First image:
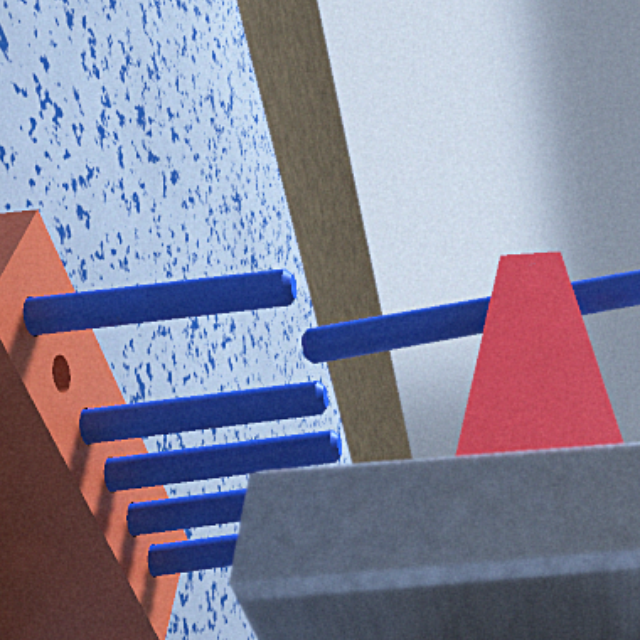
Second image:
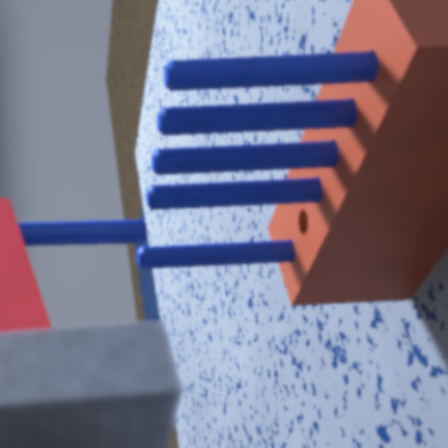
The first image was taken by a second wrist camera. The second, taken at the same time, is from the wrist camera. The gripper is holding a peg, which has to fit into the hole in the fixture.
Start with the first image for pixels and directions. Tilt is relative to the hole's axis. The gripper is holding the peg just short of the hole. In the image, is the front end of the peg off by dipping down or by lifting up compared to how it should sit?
down
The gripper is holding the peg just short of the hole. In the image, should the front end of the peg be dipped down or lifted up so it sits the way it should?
up
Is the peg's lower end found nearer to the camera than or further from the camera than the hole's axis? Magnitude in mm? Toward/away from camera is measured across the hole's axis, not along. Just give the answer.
0 mm
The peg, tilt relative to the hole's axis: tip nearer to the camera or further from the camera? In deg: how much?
Nearer, 1 degree
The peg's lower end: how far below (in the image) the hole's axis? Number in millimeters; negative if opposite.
0
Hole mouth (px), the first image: [61, 373]
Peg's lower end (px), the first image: [304, 347]
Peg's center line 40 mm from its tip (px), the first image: [603, 293]
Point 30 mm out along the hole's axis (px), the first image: [297, 345]
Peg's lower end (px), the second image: [146, 231]
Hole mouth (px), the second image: [303, 222]
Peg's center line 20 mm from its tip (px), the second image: [44, 233]
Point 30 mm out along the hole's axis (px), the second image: [150, 229]
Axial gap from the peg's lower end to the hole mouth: 31 mm
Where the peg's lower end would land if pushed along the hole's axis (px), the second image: [304, 224]
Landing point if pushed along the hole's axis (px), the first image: [60, 376]
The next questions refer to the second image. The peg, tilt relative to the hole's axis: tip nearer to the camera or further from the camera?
Nearer
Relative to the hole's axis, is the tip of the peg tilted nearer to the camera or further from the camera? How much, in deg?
Nearer, 3 degrees
